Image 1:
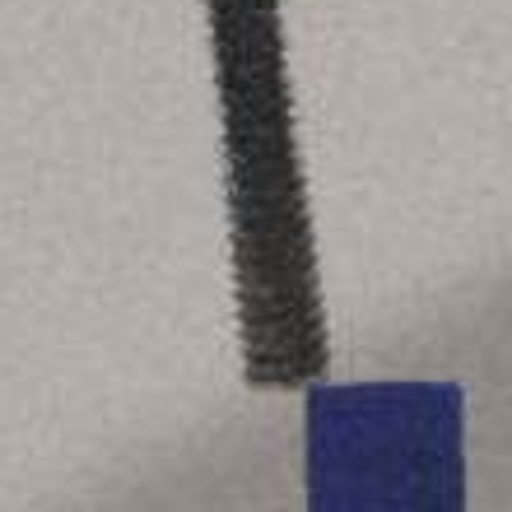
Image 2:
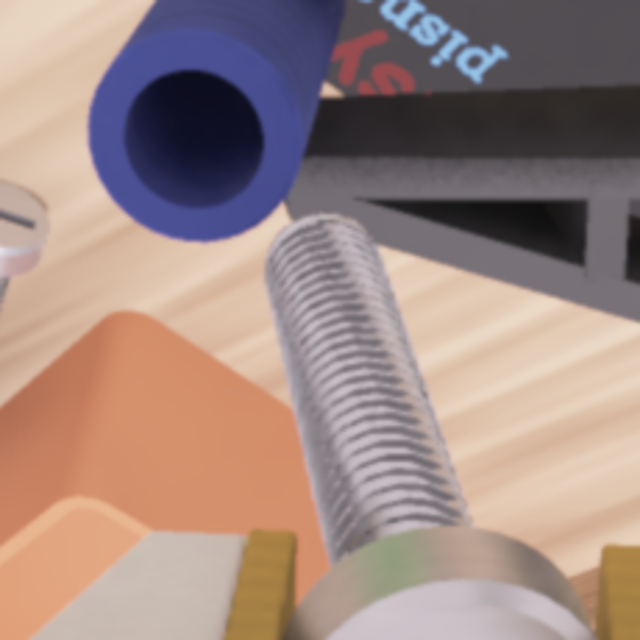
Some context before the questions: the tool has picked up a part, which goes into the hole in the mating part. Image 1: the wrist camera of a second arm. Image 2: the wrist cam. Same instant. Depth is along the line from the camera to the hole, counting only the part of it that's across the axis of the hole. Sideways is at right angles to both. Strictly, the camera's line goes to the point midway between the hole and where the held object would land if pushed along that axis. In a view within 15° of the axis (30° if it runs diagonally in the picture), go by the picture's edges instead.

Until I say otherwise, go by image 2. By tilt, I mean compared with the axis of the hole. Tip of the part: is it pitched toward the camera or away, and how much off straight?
Toward, 2°

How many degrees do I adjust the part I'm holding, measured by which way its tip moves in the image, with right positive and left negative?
12°

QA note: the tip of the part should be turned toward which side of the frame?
Right

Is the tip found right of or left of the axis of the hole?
right

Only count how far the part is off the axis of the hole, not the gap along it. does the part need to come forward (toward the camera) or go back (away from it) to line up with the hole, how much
forward, 4.8 mm

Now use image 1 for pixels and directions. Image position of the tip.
[289, 380]

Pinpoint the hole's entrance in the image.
[382, 384]

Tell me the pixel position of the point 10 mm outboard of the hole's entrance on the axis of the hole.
[380, 271]

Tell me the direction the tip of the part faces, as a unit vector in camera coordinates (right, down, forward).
[0.12, 0.99, 0.07]

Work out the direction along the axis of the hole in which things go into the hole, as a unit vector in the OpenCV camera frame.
[0.02, 0.99, -0.11]

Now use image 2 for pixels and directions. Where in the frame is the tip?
[322, 266]

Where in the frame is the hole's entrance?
[194, 139]

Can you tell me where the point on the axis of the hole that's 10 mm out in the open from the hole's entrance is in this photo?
[174, 181]

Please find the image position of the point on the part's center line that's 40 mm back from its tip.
[410, 576]

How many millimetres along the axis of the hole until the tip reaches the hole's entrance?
0.9 mm

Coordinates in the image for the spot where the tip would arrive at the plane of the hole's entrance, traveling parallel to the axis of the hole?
[323, 262]

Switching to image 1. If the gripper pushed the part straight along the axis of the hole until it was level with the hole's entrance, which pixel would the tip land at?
[289, 391]

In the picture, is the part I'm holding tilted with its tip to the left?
No

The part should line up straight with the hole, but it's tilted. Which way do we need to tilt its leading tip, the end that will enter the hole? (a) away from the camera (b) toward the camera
b

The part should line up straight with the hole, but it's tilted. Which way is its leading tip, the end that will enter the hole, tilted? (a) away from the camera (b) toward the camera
a
